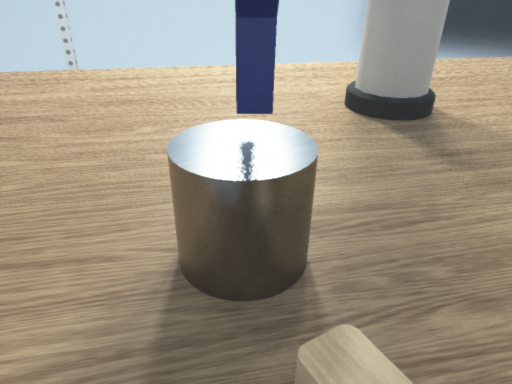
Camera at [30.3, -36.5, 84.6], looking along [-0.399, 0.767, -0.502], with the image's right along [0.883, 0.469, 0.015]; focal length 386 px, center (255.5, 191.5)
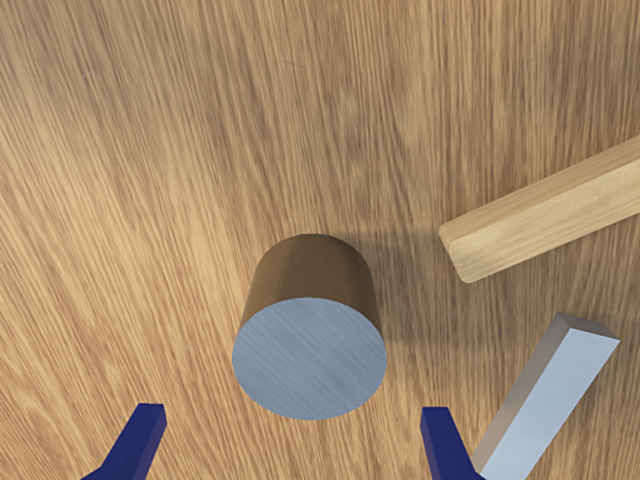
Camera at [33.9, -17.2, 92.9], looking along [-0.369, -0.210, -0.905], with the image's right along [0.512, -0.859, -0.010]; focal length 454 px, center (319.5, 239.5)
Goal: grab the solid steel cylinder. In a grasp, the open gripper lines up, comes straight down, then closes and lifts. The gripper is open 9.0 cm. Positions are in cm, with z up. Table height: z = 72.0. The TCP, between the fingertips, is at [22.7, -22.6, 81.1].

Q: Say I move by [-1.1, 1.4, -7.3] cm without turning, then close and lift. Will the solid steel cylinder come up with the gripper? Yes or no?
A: No

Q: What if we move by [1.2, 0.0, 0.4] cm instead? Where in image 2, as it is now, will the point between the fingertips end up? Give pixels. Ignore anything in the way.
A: [309, 402]

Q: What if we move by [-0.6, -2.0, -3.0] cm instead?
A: [331, 388]

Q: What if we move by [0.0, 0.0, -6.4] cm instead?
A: [301, 312]

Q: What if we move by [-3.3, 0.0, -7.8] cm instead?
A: [271, 342]

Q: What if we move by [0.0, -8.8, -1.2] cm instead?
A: [479, 476]

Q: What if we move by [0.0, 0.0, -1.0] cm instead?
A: [294, 394]

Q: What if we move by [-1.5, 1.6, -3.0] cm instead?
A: [246, 369]
